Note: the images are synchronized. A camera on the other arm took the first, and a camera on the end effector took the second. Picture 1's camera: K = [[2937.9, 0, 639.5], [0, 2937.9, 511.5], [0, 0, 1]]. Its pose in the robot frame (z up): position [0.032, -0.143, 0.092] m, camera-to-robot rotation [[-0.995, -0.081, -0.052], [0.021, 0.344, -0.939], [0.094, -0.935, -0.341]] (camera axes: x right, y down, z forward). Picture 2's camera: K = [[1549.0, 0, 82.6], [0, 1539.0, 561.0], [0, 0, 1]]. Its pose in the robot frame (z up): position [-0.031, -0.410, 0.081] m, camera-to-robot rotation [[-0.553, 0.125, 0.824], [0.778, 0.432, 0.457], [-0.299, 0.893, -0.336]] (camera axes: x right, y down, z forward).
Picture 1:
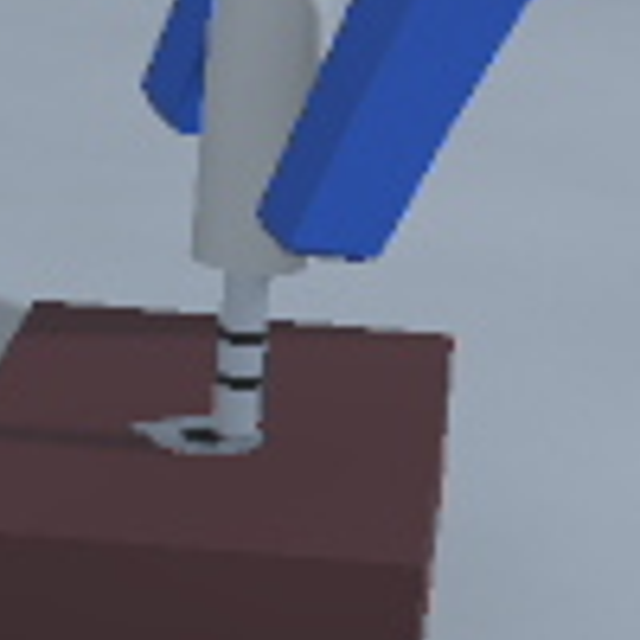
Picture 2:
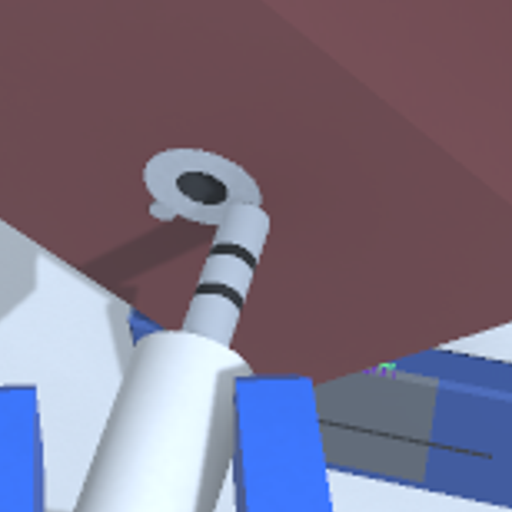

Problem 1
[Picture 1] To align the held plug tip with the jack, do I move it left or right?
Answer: left
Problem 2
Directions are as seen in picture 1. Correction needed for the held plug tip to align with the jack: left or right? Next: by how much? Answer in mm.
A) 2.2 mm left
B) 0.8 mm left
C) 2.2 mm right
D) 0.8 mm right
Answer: A
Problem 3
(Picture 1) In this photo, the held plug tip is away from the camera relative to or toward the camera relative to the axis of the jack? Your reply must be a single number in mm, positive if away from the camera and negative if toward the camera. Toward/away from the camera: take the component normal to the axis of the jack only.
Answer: -3.2
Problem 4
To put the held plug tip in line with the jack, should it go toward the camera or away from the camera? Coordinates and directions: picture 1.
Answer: away
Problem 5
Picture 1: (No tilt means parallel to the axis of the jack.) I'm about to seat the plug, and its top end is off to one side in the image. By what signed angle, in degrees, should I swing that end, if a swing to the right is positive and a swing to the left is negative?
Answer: -2.1°
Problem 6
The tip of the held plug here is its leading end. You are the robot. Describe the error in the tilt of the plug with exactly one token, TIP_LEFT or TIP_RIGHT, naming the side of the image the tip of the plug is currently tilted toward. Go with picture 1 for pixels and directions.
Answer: TIP_LEFT
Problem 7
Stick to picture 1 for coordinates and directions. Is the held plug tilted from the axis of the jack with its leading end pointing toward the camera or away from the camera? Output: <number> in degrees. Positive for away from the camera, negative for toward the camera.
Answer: -2.3
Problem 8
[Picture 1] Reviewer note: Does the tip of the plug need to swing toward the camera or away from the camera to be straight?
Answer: The tip needs to swing 2.3° away from the camera.
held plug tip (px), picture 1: (233, 435)
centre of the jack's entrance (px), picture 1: (205, 435)
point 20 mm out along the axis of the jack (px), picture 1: (217, 188)
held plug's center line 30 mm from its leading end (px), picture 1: (267, 52)
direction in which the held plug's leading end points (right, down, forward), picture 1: [-0.13, 0.95, 0.30]
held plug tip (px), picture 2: (248, 213)
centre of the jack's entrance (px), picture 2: (202, 187)
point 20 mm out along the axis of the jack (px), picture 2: (123, 419)
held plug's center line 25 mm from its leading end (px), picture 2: (147, 503)
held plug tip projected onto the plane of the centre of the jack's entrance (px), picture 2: (253, 199)
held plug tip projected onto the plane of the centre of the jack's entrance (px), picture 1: (232, 450)
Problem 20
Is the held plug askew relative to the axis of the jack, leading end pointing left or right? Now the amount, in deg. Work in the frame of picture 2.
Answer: right, 1.2 degrees
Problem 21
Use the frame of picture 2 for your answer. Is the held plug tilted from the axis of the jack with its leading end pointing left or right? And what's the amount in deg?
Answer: right, 1.2 degrees
